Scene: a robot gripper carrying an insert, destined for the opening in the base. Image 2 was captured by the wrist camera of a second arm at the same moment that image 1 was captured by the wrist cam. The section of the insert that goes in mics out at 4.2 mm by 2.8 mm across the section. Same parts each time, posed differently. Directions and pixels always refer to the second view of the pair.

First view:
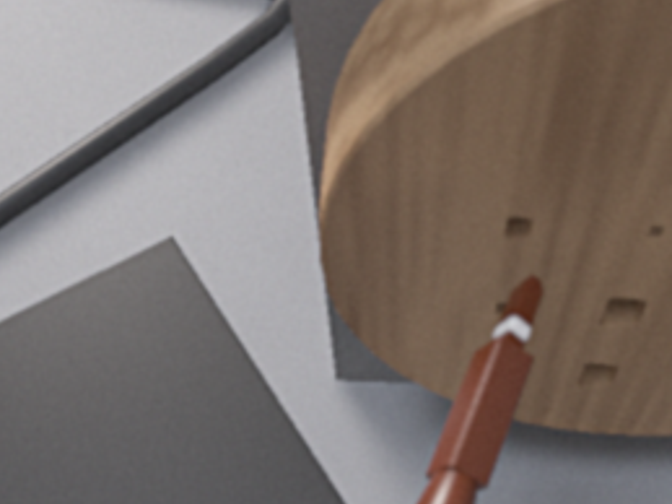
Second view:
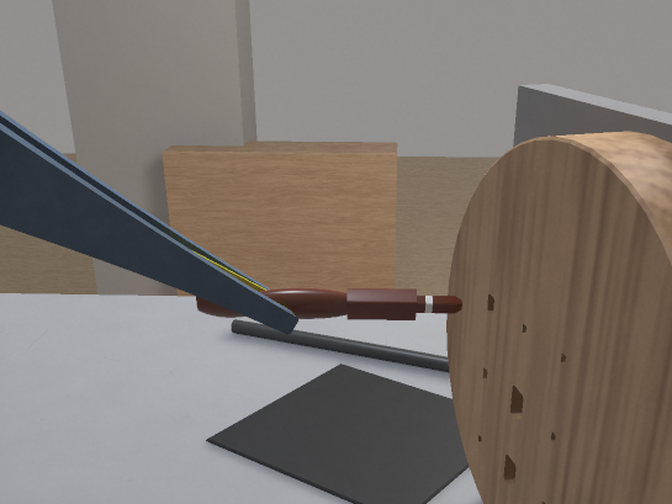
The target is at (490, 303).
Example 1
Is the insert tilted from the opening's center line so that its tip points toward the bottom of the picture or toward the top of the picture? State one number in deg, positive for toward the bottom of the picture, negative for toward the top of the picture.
8

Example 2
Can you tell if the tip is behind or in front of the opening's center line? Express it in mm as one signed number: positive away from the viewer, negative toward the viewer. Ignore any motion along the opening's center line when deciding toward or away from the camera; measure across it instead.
-1.7

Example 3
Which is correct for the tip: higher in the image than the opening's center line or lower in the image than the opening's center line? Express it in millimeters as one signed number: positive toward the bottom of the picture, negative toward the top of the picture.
-0.6
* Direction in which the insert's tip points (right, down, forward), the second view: [1.00, 0.01, 0.00]

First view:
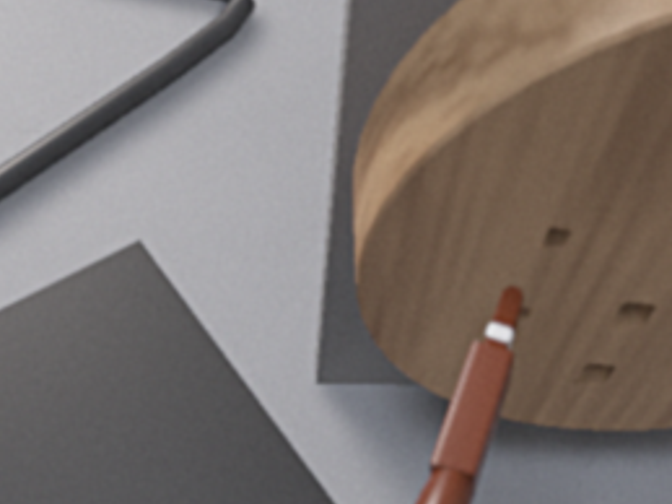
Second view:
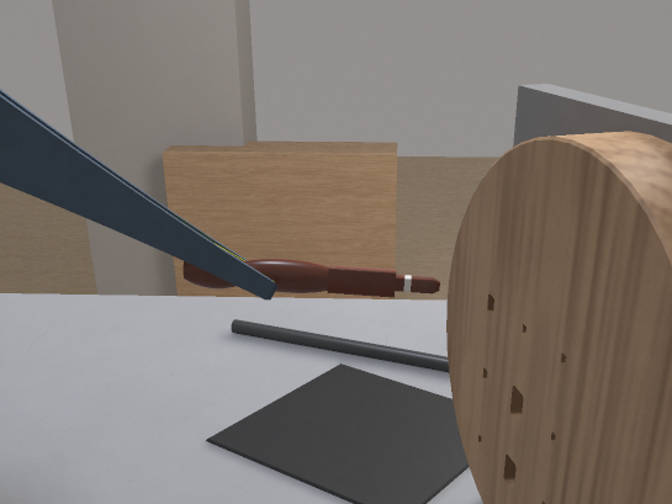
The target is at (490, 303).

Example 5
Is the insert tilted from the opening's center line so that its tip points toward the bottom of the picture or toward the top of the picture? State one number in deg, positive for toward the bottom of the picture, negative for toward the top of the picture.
11

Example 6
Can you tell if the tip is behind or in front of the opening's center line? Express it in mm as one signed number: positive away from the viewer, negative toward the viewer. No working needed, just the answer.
5.8

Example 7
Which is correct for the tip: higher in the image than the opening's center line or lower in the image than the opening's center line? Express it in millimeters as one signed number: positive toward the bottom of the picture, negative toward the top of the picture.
-6.0
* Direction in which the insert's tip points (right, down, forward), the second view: [1.00, 0.07, -0.01]

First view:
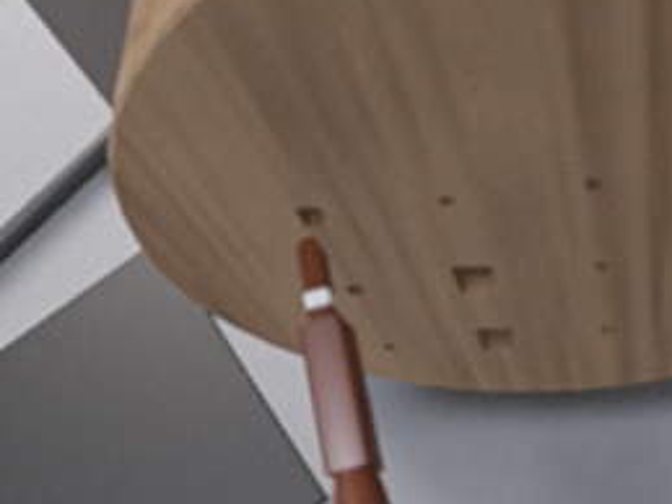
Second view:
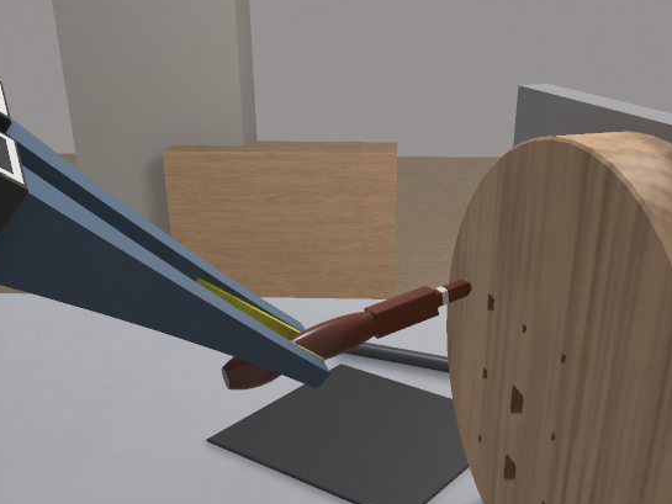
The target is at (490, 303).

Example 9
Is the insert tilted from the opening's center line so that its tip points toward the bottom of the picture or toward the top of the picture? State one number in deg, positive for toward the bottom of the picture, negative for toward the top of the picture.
-12

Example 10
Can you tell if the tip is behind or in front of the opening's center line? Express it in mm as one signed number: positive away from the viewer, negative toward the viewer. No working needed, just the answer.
-4.6

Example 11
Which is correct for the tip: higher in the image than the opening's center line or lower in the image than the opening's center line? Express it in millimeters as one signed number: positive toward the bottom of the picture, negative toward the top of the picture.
-5.0
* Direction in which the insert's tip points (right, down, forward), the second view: [0.85, -0.36, 0.38]

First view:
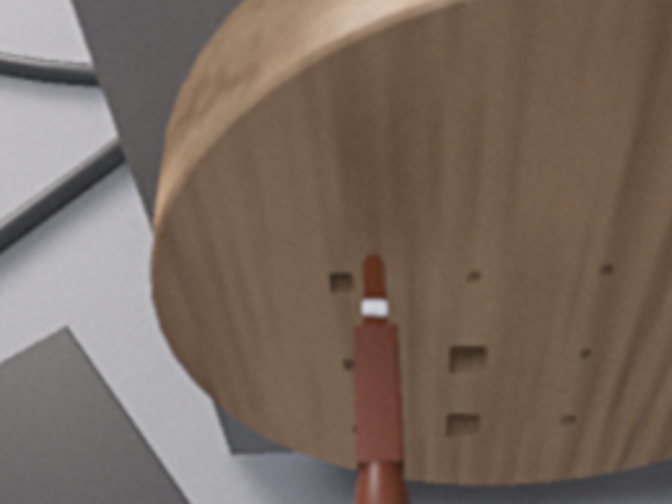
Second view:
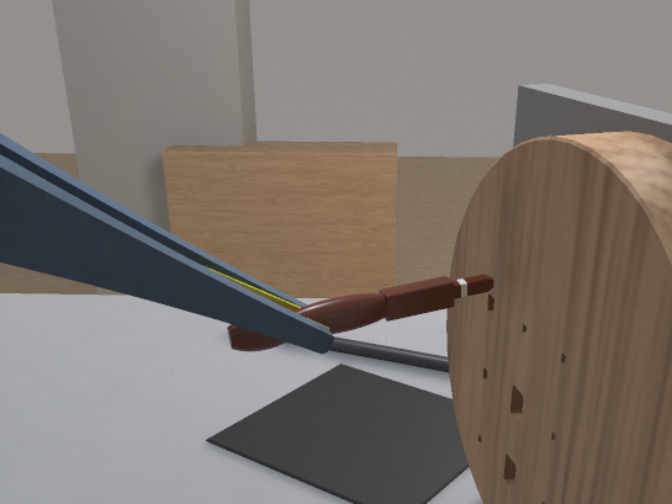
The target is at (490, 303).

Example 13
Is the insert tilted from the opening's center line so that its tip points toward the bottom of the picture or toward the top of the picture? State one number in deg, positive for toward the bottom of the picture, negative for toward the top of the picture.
-5

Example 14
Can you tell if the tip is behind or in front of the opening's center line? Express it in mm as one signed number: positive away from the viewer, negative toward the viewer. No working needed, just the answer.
-7.0

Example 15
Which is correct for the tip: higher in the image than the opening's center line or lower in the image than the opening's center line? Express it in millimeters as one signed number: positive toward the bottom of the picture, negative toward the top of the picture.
-5.3
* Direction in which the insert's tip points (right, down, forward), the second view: [0.94, -0.23, 0.24]

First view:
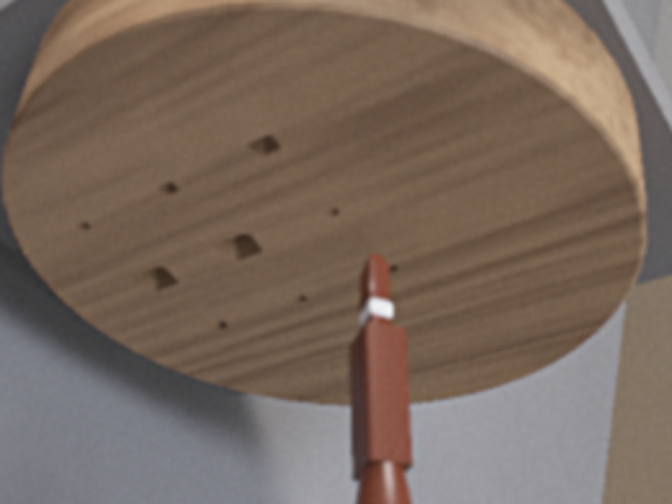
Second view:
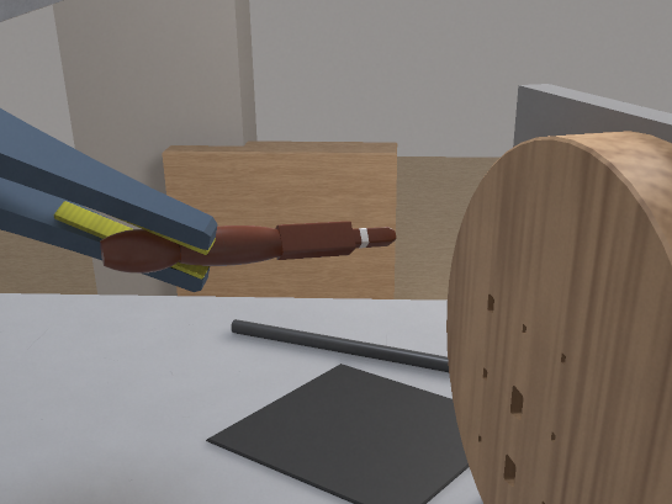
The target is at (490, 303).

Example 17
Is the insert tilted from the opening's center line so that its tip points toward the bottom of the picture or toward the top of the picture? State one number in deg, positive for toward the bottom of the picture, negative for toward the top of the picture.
2

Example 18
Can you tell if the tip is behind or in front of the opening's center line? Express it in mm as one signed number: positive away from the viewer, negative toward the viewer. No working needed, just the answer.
-8.7

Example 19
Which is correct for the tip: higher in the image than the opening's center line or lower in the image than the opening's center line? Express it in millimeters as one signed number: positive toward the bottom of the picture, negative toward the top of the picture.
-19.1
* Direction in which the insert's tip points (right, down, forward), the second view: [0.91, -0.14, 0.38]
